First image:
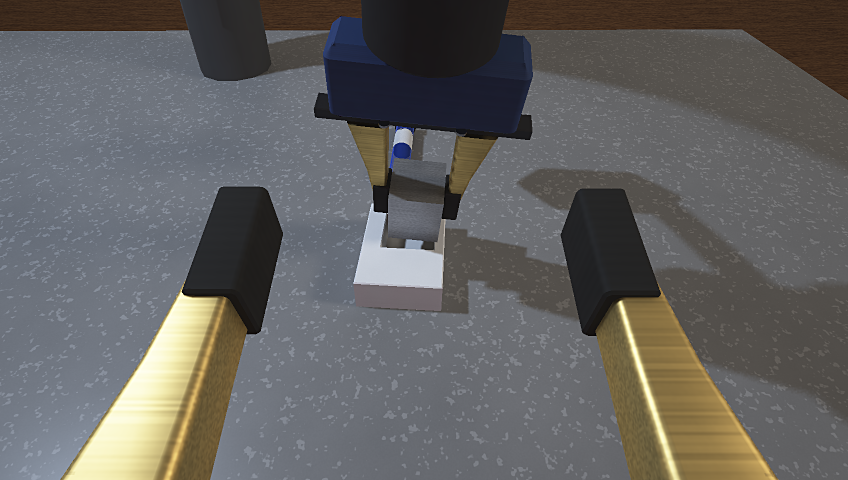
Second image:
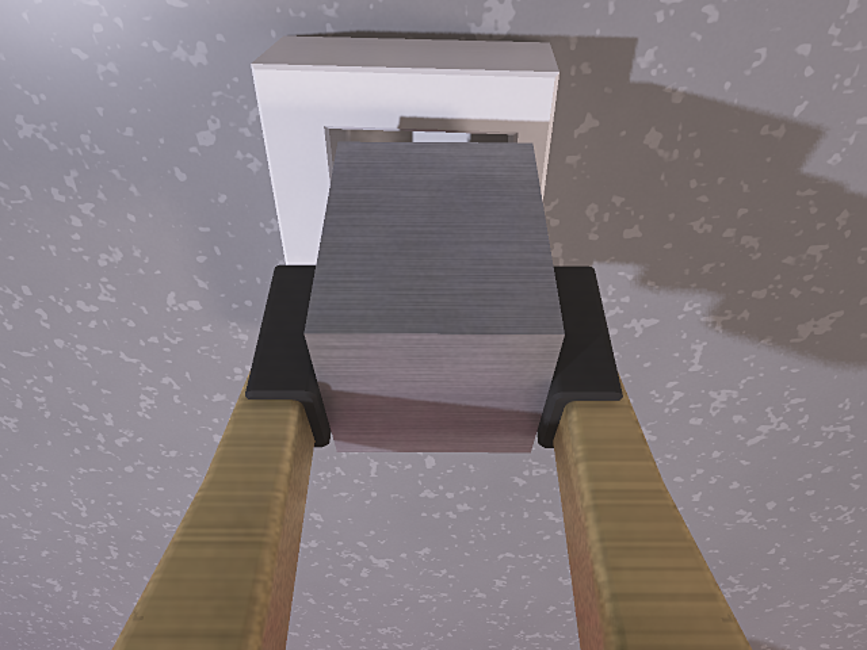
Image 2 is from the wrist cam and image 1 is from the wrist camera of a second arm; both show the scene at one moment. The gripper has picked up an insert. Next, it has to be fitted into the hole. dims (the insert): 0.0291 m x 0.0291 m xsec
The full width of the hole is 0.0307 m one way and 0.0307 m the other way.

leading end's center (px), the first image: [414, 219]
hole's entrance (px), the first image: [409, 230]
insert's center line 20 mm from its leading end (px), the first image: [416, 199]
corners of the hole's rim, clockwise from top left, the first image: [387, 213], [435, 215], [433, 249], [381, 246]
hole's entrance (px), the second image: [421, 217]
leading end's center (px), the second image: [435, 216]
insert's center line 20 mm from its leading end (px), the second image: [434, 307]
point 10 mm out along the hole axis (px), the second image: [415, 245]
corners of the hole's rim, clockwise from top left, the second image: [328, 129], [514, 136], [500, 291], [344, 284]
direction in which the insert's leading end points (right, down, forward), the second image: [0.00, -0.79, 0.62]
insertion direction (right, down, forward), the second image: [0.07, -0.62, 0.78]
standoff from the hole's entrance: 6.0 mm
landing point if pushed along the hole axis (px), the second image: [437, 200]
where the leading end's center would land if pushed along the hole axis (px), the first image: [414, 227]
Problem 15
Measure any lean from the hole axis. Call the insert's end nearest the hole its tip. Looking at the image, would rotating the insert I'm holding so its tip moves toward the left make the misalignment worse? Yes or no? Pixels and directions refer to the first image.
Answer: Yes
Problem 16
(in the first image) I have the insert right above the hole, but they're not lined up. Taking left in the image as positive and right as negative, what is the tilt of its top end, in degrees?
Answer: -2.8°
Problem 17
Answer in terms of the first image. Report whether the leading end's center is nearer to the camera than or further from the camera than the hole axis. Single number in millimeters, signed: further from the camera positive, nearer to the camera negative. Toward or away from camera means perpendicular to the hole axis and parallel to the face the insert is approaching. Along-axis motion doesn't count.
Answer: +3.1
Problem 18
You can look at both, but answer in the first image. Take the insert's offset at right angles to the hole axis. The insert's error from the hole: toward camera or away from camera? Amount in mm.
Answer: Away from camera, 3.1 mm.
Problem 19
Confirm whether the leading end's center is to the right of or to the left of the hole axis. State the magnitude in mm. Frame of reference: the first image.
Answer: 3.2 mm right
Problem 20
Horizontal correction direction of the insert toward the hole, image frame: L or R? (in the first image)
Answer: L
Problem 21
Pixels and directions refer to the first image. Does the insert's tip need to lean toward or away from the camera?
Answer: It needs to lean toward the camera.
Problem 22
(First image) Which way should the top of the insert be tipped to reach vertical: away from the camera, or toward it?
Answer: away
